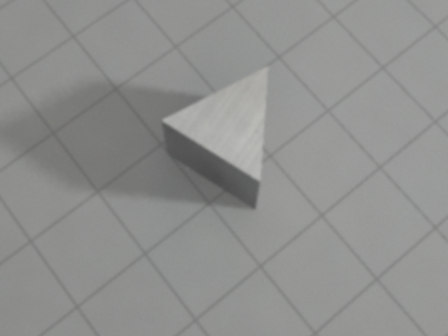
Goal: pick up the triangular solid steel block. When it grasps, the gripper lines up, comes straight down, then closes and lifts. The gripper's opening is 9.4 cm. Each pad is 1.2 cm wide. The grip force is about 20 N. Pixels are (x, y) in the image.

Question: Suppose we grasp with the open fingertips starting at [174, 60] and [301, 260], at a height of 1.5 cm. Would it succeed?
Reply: Yes
